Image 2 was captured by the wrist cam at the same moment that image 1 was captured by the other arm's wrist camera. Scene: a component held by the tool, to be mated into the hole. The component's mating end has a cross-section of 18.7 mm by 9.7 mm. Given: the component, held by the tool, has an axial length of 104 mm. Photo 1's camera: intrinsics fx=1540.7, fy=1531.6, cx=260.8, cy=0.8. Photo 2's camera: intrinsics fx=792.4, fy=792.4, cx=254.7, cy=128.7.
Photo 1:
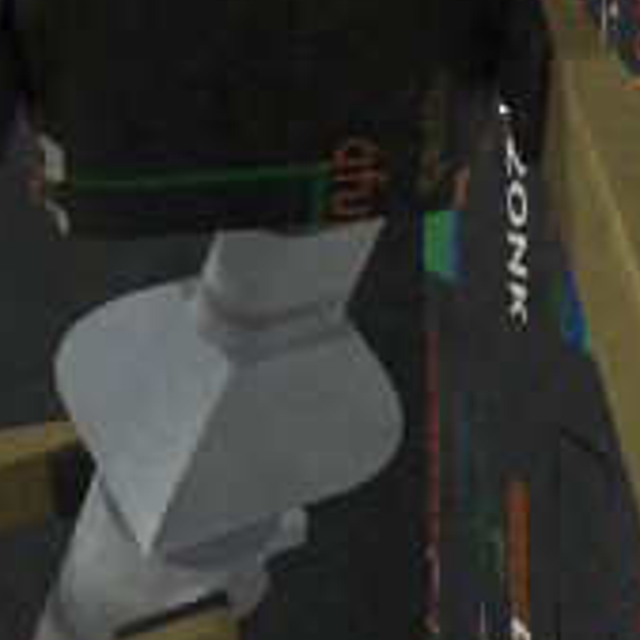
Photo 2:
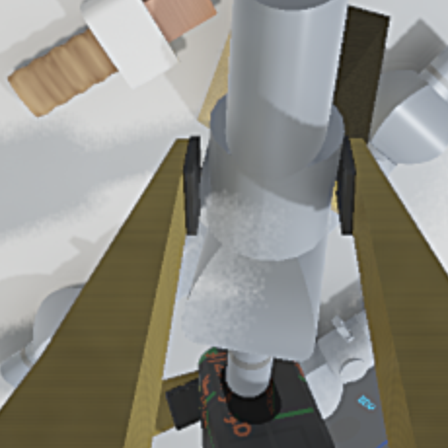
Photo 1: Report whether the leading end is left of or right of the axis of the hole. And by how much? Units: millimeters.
right, 2.7 mm
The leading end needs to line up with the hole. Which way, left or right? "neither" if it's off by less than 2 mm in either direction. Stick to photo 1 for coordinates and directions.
left
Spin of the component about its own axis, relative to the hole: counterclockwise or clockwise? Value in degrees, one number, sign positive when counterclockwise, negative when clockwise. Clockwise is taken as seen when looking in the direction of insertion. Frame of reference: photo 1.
-23
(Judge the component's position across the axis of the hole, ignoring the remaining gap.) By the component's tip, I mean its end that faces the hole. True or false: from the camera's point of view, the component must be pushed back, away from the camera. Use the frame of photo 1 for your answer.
False
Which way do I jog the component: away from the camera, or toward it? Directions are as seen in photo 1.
toward
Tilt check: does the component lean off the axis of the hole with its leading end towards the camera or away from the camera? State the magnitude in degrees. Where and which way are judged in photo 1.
away, 2 degrees
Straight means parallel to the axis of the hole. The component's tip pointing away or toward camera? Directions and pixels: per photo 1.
away
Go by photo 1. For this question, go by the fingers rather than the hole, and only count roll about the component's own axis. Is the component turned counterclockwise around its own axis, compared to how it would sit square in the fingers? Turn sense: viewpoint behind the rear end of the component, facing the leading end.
no
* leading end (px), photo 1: (312,198)
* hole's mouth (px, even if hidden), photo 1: (287,170)
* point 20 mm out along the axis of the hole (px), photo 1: (281,303)
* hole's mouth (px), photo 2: (249,389)
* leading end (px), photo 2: (250,362)
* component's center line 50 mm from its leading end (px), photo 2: (267,212)
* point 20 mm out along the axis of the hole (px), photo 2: (248,321)
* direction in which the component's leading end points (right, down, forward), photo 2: [-0.07, 0.76, 0.64]
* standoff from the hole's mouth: 5.3 mm
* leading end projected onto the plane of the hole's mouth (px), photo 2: (251,380)
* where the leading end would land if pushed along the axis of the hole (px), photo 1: (314,161)
